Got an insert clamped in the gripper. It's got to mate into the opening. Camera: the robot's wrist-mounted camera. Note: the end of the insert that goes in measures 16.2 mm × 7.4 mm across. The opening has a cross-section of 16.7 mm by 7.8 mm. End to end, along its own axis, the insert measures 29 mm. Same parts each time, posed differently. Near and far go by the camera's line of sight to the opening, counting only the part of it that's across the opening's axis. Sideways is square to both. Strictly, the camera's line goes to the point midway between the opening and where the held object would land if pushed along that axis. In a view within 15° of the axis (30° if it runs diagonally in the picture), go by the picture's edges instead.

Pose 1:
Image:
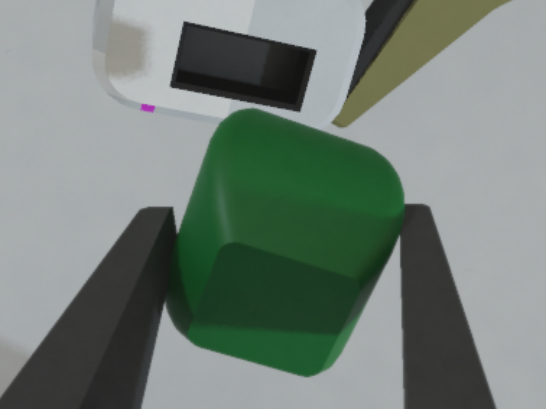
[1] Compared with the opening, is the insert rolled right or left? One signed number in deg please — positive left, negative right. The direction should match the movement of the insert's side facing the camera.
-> -4

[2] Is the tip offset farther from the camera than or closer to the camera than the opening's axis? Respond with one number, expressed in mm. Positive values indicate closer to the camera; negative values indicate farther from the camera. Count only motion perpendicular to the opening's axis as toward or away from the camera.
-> -2

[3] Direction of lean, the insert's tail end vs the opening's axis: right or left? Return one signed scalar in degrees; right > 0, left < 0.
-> -16

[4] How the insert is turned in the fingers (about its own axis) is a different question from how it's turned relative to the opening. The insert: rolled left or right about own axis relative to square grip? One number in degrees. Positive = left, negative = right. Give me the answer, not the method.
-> -22
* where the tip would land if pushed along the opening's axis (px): [265, 78]
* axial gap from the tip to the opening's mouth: 24 mm

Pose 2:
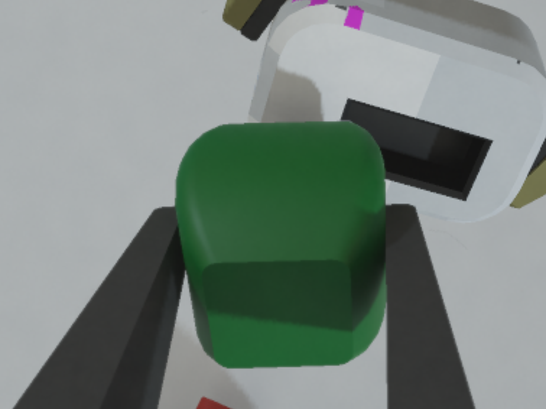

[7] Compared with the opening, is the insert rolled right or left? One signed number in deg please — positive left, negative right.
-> 19

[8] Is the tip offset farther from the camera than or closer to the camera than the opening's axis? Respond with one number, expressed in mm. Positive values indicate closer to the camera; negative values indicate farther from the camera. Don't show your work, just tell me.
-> 3

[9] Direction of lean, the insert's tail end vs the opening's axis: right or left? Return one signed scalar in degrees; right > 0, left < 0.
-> 2

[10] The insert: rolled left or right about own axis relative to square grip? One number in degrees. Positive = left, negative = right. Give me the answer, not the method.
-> 0
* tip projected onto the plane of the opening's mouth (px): [297, 125]
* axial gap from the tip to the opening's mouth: 4 mm

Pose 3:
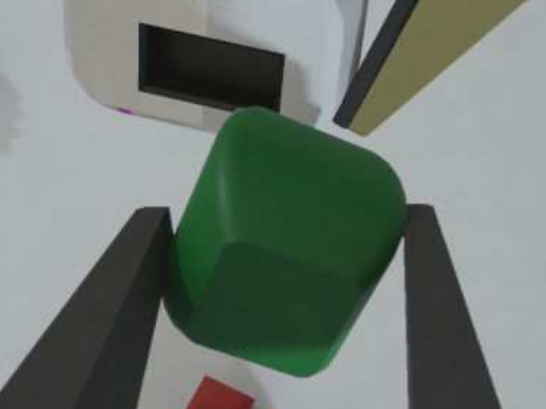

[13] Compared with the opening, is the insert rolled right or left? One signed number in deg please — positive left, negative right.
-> -17

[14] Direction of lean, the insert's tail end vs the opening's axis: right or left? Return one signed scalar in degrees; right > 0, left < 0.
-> 11

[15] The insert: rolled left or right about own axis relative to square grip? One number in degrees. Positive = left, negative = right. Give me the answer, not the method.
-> -26
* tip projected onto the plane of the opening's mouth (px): [313, 117]
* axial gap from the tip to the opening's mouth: 8 mm

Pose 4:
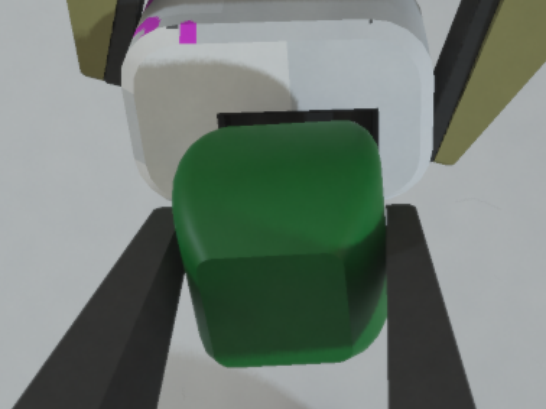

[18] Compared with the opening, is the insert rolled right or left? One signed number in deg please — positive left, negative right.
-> 3

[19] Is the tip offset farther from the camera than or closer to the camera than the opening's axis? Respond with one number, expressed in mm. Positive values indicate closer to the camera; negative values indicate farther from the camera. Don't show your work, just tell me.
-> 0

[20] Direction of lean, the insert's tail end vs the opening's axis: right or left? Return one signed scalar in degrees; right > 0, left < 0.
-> -3

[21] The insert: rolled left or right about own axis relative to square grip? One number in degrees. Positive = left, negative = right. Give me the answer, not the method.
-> 3
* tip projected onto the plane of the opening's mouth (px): [299, 145]
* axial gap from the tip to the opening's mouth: 0 mm
